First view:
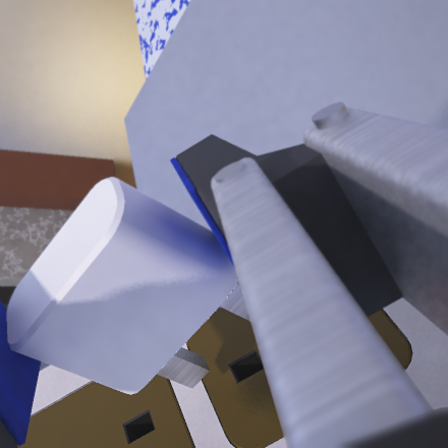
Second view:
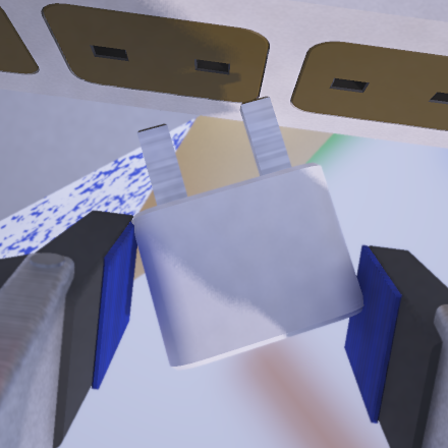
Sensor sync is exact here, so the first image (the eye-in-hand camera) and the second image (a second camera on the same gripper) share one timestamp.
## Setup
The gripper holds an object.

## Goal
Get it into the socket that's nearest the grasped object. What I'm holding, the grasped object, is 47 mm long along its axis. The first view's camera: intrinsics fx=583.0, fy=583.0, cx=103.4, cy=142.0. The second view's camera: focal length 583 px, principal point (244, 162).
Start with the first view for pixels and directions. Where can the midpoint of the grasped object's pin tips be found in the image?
(230, 341)
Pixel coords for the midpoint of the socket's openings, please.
(287, 343)
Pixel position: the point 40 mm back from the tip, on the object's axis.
(86, 275)
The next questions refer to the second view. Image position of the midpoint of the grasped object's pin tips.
(203, 114)
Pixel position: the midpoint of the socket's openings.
(161, 60)
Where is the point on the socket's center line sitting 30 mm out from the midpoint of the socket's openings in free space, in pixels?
(136, 195)
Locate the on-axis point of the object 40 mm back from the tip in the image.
(259, 302)
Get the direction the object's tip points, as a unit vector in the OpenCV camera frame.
[-0.29, -0.95, 0.15]
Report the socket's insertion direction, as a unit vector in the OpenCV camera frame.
[0.12, -0.95, 0.30]
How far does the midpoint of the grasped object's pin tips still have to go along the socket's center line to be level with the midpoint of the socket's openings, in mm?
10.9 mm
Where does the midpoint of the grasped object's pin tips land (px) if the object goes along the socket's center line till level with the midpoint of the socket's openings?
(210, 67)
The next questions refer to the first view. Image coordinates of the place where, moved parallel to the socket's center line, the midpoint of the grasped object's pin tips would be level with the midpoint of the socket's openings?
(246, 363)
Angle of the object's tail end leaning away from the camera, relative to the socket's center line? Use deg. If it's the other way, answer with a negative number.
9
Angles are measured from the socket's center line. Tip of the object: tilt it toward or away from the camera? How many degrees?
Away, 9°
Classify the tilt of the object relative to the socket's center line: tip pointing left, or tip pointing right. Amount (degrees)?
right, 23°
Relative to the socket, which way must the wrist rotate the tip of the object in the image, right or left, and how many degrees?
Left, 23 degrees
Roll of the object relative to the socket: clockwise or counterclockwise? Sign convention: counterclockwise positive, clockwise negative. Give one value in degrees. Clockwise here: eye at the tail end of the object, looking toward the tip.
0
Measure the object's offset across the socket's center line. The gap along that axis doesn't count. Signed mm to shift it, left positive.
-10.6 mm
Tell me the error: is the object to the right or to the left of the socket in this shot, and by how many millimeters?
To the left, 10.6 millimeters
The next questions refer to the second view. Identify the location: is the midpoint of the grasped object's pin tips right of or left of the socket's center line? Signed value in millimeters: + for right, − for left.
10.6
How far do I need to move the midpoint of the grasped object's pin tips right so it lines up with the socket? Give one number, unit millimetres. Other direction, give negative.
-10.6
